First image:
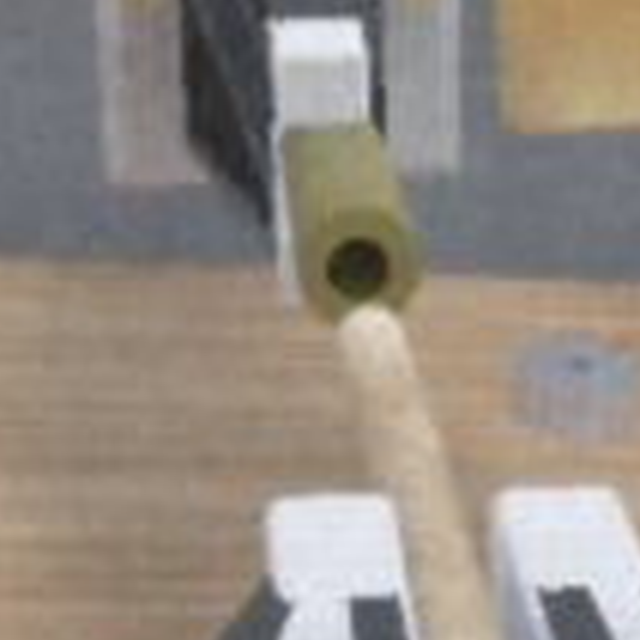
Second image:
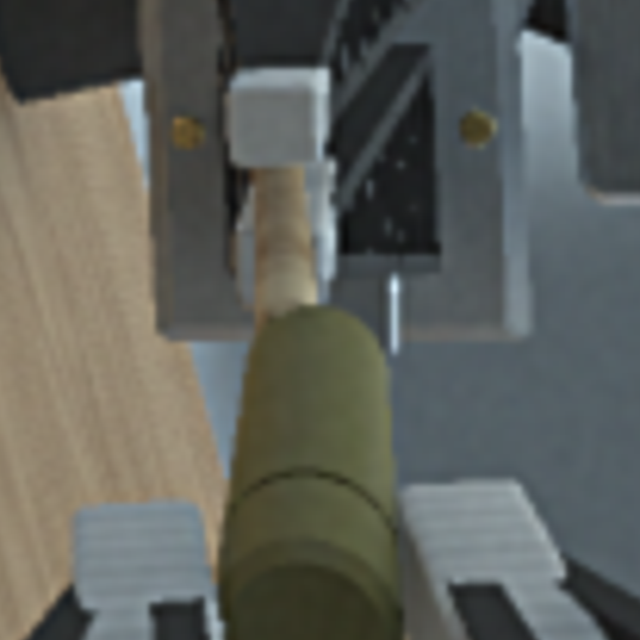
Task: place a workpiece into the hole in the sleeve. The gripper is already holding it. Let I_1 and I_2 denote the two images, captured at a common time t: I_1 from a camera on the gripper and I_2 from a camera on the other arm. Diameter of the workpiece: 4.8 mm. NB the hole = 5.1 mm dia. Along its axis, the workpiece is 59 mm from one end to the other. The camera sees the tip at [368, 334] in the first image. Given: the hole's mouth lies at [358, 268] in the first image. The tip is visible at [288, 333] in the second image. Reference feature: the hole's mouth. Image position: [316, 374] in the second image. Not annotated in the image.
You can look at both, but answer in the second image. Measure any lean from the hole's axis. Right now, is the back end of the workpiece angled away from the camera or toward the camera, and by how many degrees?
Toward the camera, 1.5 degrees

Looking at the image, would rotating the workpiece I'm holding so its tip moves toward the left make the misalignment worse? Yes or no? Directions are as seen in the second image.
No

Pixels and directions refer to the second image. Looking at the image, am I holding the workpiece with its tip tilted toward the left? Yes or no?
No

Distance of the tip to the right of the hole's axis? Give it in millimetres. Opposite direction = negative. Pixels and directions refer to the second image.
-2.1

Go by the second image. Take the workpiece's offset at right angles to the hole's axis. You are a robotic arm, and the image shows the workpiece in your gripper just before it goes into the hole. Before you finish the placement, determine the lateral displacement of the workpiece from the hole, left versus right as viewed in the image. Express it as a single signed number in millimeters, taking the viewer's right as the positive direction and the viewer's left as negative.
-2.1 mm
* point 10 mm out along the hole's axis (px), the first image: [369, 314]
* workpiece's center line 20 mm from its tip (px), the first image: [406, 468]
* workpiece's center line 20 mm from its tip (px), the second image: [282, 243]
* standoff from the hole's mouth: 8.3 mm
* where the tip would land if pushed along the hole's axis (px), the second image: [284, 374]
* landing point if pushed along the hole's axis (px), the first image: [359, 295]
